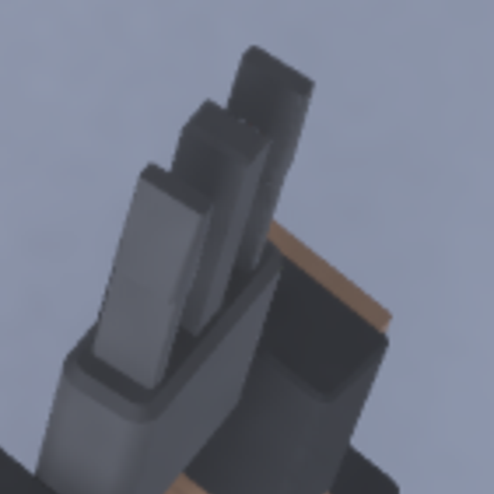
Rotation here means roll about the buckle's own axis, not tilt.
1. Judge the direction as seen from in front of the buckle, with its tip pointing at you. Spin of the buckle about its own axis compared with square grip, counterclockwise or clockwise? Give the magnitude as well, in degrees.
Counterclockwise, 7°
